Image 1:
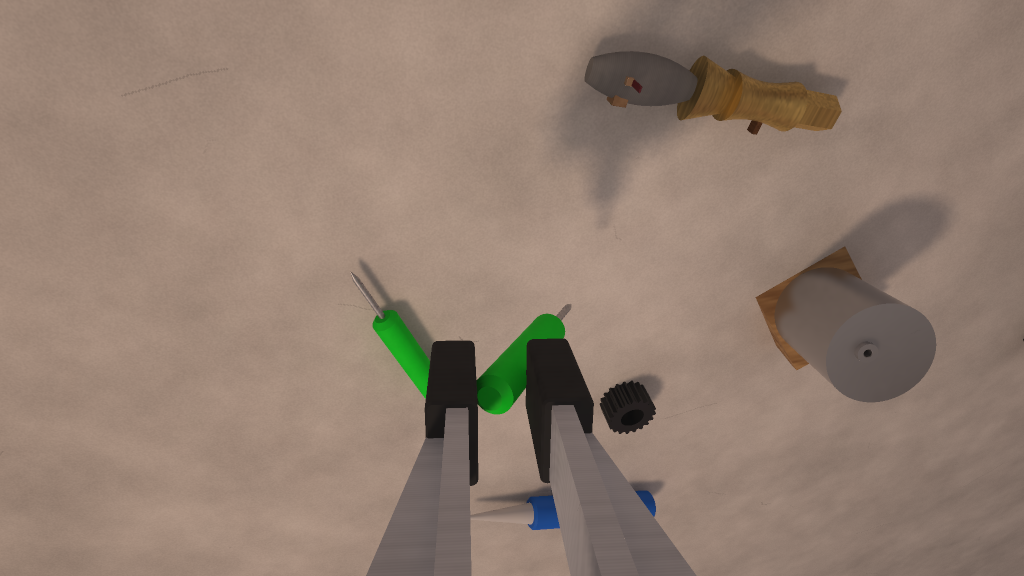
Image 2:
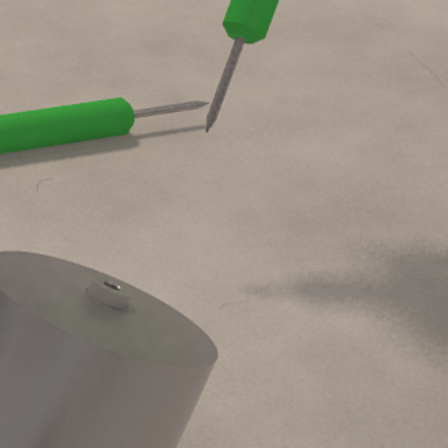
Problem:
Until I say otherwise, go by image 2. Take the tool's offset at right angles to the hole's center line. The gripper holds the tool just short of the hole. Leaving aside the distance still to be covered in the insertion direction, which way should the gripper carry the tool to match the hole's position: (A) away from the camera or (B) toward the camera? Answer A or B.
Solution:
B

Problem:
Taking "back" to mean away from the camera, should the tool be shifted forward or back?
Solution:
forward

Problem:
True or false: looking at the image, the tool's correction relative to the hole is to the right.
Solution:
False

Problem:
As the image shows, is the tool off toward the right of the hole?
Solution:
Yes

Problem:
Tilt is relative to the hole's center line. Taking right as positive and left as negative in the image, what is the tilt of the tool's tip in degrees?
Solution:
3.0°

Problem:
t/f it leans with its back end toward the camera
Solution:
false

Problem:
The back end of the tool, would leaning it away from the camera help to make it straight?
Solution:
No
